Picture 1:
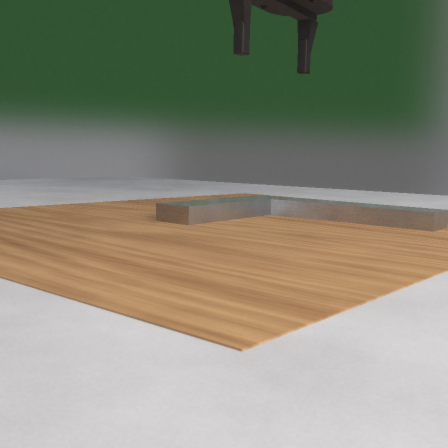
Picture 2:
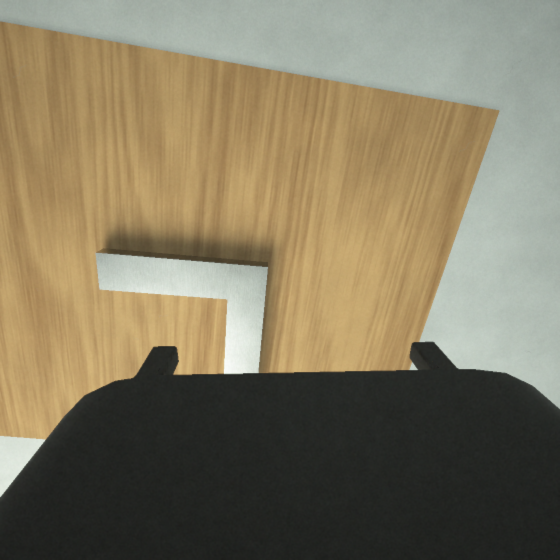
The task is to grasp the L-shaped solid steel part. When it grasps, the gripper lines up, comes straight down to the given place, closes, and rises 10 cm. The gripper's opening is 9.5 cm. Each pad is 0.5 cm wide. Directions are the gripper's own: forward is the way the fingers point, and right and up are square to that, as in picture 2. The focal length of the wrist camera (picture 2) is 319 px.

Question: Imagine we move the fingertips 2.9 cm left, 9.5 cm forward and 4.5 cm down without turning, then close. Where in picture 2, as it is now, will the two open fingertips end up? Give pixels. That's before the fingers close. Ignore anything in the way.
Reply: (180, 332) and (309, 330)

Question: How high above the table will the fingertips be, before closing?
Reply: 1.7 cm

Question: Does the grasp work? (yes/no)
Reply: no
